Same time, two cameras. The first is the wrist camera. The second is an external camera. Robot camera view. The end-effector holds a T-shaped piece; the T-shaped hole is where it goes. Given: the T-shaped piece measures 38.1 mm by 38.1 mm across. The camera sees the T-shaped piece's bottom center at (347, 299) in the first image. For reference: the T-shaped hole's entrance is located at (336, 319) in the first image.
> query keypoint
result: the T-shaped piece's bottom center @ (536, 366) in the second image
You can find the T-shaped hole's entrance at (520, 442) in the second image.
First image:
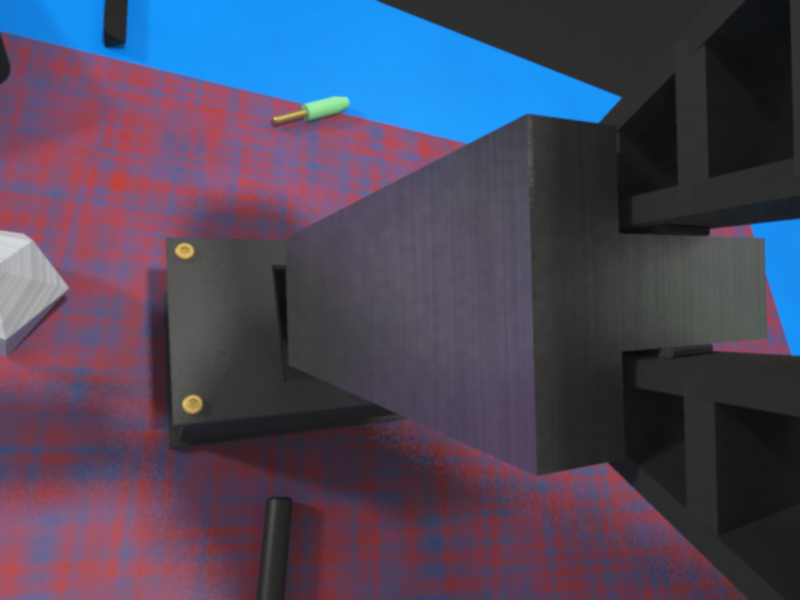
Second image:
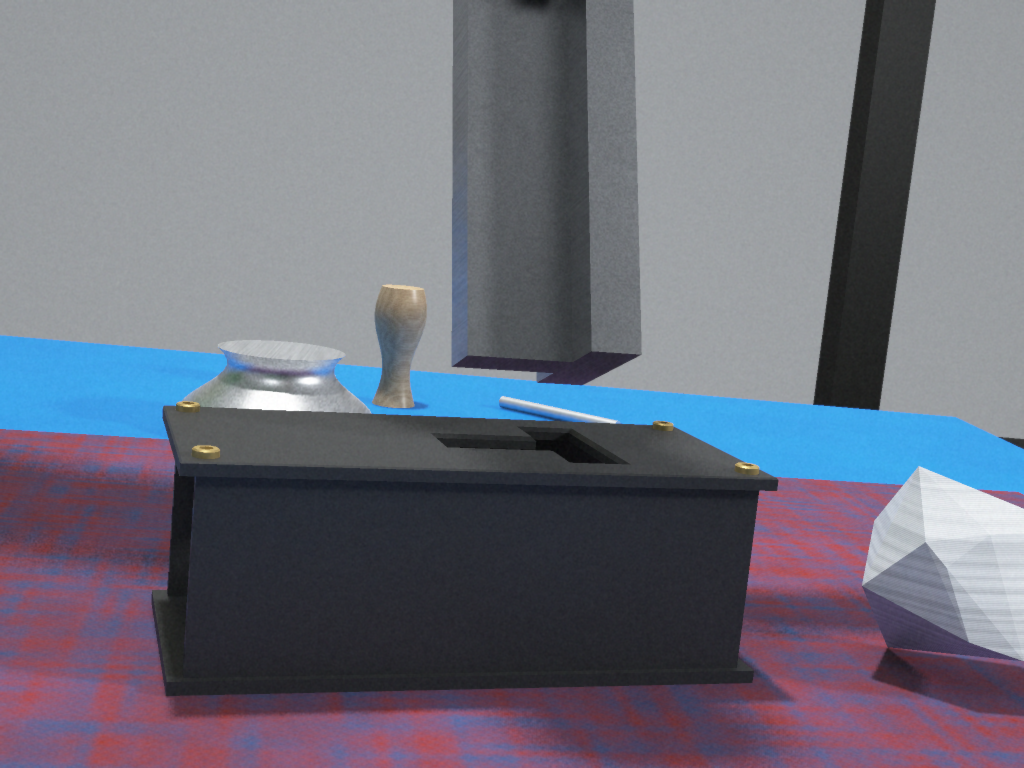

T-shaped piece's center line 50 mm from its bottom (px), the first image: (416, 298)
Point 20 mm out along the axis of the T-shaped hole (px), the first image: (354, 297)
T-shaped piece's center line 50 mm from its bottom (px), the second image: (534, 166)
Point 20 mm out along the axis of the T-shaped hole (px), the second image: (528, 360)
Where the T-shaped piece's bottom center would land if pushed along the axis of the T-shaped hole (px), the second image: (528, 442)
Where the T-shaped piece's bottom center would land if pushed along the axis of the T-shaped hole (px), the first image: (331, 319)
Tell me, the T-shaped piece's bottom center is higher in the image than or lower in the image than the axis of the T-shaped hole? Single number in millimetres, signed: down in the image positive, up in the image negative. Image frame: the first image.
0.5
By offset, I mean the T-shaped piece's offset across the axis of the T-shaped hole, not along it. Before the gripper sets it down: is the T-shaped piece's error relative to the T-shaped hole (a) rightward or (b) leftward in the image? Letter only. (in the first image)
b
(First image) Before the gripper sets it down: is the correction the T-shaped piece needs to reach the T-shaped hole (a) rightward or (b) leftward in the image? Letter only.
a
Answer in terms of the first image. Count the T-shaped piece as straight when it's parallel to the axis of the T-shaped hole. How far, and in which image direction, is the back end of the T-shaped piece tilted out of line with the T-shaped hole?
3° to the right
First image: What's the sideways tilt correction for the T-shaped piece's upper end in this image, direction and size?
Left, 3°
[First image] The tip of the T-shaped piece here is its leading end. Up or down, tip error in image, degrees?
Up 20°
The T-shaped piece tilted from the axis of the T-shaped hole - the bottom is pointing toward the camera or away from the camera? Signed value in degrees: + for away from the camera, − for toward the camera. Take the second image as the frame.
-20
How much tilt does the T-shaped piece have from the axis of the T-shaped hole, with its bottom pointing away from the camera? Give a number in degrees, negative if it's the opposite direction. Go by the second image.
-20
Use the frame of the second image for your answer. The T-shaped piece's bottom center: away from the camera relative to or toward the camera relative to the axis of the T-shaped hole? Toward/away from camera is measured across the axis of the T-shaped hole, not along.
Away
